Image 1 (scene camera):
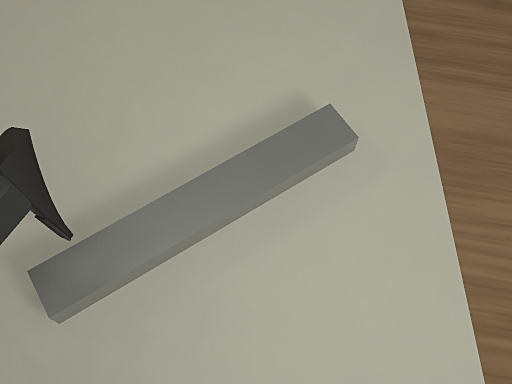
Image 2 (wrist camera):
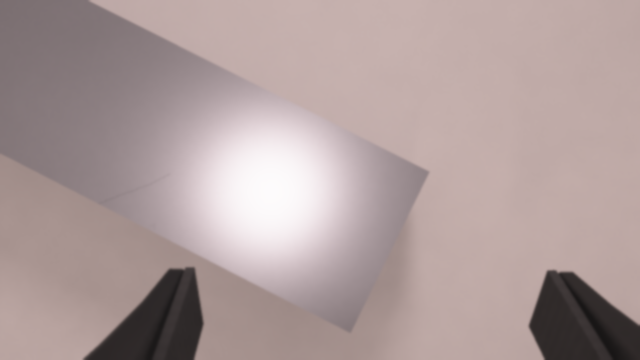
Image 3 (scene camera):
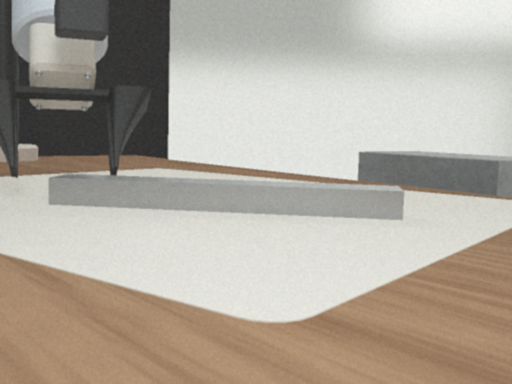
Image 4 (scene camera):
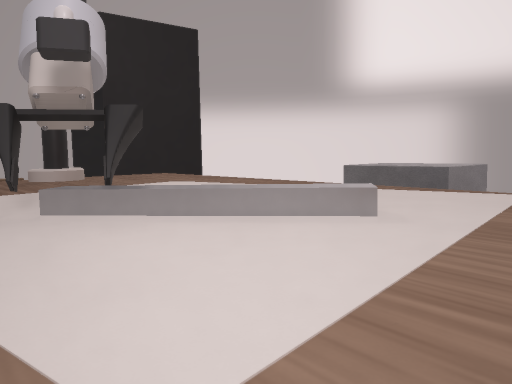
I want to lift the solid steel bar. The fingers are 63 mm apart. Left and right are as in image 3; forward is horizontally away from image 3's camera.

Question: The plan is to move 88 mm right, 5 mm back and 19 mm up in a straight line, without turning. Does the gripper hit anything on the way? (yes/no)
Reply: no
